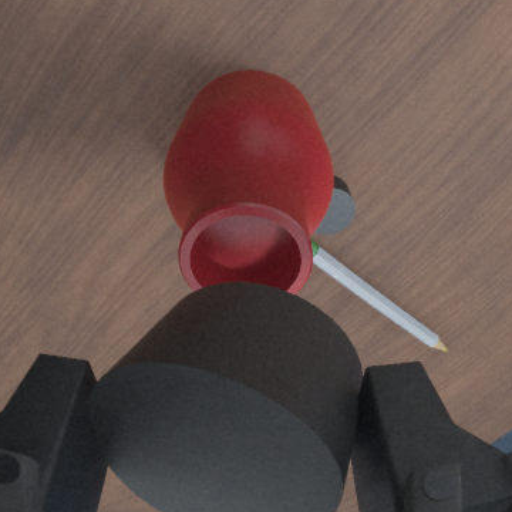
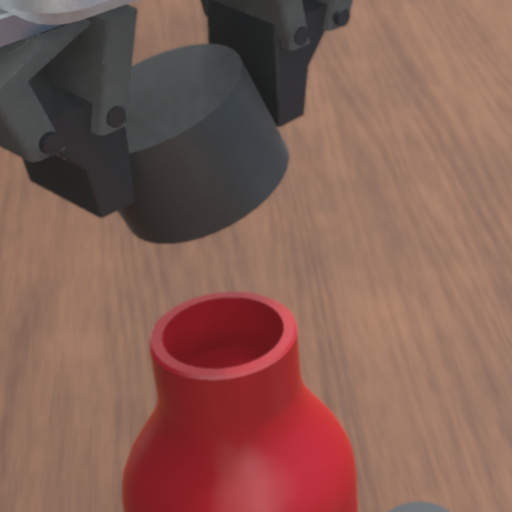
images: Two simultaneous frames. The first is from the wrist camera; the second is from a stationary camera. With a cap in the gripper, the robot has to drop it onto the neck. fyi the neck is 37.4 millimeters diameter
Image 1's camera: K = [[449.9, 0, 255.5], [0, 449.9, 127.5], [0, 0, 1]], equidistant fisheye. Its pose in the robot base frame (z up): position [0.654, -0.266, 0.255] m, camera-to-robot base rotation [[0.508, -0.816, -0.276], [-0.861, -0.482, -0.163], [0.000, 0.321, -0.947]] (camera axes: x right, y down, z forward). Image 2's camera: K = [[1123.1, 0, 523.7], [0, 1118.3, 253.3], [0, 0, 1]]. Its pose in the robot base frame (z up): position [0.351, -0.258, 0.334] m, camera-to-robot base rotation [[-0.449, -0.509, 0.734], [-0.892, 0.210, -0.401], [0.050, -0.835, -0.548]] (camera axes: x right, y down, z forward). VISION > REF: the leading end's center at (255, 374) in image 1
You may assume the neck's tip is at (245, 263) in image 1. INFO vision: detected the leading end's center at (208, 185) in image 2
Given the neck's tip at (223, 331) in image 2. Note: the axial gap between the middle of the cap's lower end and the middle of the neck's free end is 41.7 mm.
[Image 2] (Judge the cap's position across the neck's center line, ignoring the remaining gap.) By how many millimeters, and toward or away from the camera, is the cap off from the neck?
3.7 mm away from the camera.

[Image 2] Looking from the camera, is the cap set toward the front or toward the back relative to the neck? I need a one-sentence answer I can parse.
It is set toward the back.

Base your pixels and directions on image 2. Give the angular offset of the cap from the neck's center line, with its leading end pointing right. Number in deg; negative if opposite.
20.4

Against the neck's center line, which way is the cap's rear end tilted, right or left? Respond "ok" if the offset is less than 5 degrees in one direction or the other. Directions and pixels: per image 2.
left

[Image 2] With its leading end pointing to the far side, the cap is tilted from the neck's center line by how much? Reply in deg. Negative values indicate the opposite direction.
3.0

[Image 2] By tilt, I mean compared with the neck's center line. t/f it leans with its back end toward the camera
true
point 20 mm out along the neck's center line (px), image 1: (243, 311)
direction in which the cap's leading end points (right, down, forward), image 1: [0.30, -0.12, 0.95]
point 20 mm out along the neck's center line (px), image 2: (215, 267)
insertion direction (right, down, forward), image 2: [-0.05, 0.83, 0.55]
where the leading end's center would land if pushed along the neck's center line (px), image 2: (224, 322)
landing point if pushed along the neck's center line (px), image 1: (255, 256)
